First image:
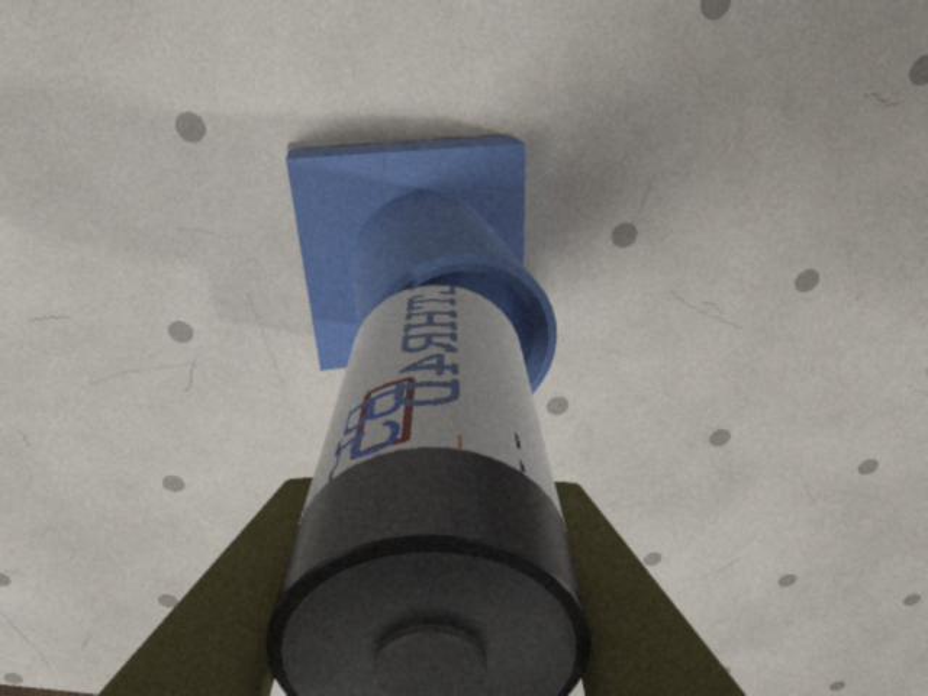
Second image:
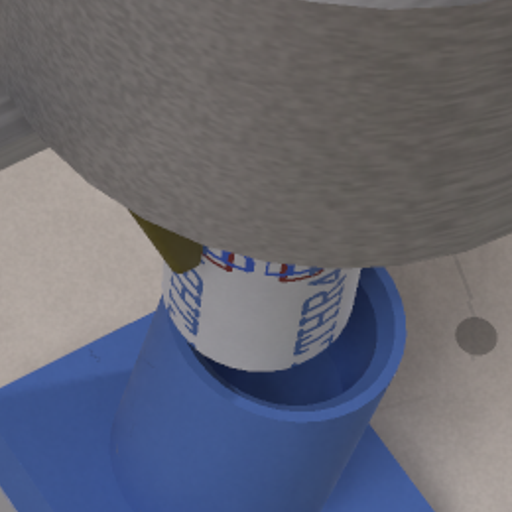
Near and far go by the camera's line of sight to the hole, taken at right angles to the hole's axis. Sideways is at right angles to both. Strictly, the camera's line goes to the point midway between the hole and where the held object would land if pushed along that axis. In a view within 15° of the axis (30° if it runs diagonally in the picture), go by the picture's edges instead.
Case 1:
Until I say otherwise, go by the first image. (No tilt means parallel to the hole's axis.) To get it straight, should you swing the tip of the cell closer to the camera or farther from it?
closer
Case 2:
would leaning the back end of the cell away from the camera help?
yes
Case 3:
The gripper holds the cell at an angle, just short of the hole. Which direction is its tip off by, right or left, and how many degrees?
Right, 9 degrees
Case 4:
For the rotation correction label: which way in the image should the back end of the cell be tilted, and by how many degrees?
Right, 9°
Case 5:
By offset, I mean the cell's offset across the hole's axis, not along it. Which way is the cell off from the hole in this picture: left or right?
left
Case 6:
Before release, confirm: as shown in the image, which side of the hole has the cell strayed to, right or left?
Left
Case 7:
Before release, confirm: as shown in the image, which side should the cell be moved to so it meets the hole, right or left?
Right
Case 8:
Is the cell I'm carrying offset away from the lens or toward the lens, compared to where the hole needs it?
It's offset toward the lens.
